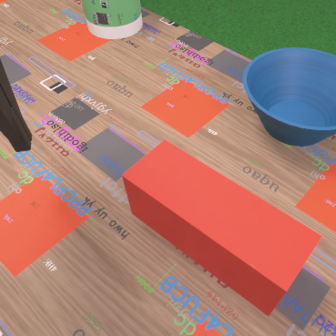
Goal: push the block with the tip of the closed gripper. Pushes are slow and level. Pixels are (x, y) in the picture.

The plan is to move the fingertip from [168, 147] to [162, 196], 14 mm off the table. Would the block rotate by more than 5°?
Yes
